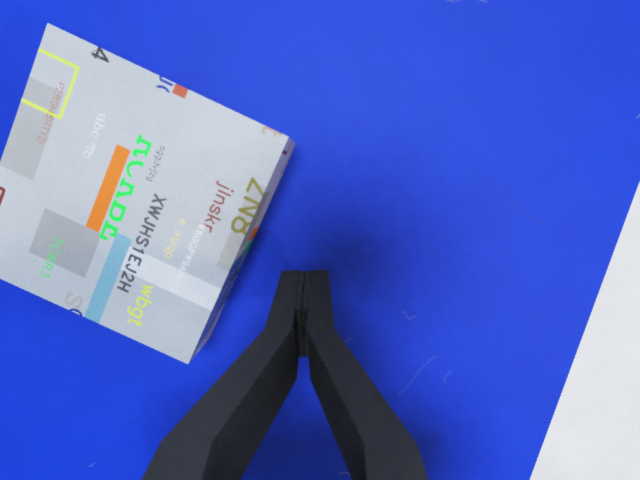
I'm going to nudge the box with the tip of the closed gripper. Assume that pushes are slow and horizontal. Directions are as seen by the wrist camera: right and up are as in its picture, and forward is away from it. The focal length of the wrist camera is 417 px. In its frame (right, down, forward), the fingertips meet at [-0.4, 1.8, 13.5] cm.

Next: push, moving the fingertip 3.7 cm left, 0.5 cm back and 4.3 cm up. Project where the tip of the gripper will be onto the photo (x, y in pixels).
[189, 159]

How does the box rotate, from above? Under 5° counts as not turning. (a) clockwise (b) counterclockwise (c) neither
b

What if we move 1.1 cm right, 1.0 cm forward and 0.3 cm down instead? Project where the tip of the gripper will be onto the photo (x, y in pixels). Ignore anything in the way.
[339, 300]
